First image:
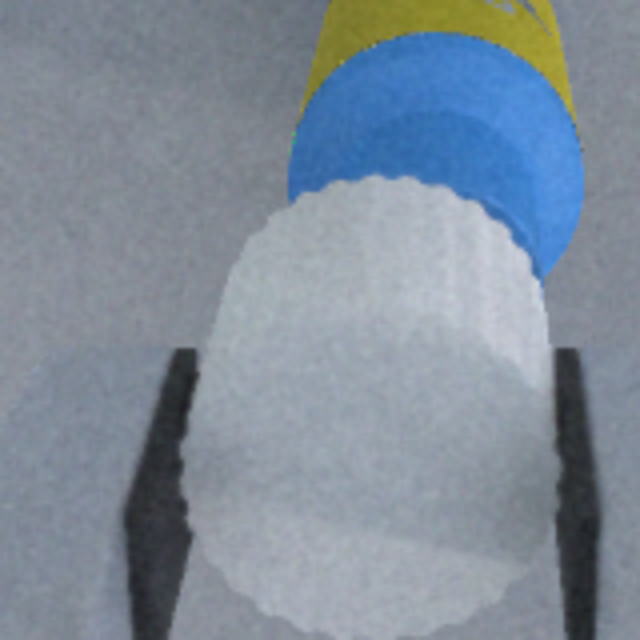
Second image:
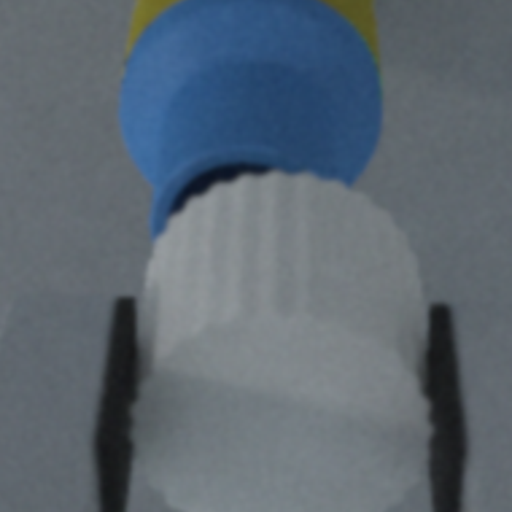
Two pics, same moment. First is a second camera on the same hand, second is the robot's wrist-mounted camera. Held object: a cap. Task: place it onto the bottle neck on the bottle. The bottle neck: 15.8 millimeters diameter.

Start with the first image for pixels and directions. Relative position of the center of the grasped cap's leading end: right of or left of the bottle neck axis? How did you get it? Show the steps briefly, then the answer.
Leading end at [383, 326], bottle neck at [432, 287]
Gap along the axis ≈ 6.8 mm
Pushed straight on, it lands at [387, 279]
Its miss has a component of 45.6 px left
Scale that way ≈ 14.2 px/mm
Offset = 45.6 / 14.2 = 3.2 mm
=> left
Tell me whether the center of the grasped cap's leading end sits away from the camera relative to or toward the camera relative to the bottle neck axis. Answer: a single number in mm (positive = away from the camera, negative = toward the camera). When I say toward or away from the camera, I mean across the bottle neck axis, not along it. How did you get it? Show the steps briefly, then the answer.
The first image: leading end at [383, 326], bottle neck at [432, 287]
The second image: leading end at [282, 284], bottle neck at [245, 228]
Let g be the gap along the axis, d the offset away from the first image's camera, and s the offset to the right in the first image
s ≈ -3.2 mm
In the first image it looks 2.6 mm out along the axis: 0.45 g + 0.89 d + 0.03 s = 2.6
In the second image it looks 4.3 mm out along the axis: 0.58 g - 0.82 d - 0.02 s = 4.3
Solving: g = 6.8 mm, d = -0.4 mm
=> -0.4
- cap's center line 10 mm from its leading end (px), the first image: [376, 406]
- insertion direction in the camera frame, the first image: [0.00, -0.25, 0.97]
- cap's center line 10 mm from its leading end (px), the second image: [281, 366]
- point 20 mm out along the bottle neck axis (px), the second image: [237, 386]
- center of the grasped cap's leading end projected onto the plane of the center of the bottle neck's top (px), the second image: [283, 235]
